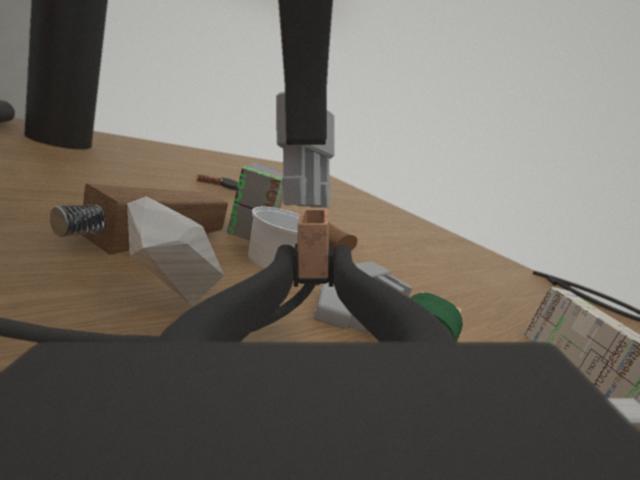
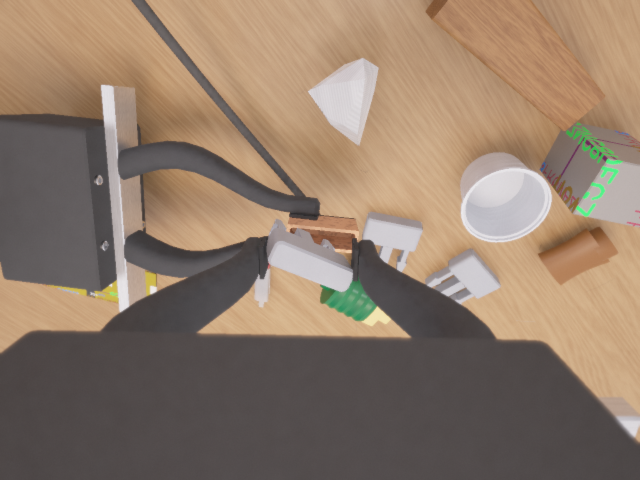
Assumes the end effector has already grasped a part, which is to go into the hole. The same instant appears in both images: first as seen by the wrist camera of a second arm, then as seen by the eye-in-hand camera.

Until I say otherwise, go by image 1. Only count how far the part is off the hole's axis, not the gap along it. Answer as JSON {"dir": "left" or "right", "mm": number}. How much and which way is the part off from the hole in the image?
{"dir": "left", "mm": 2.3}
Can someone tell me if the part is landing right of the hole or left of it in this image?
It's landing left of it.
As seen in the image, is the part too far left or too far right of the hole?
Too far left
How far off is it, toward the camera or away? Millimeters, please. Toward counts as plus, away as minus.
+11.0 mm
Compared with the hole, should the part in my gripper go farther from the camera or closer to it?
It should go farther from the camera.
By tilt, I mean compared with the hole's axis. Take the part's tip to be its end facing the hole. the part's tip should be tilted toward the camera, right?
no
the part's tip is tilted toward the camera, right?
yes
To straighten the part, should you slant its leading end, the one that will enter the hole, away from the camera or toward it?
away
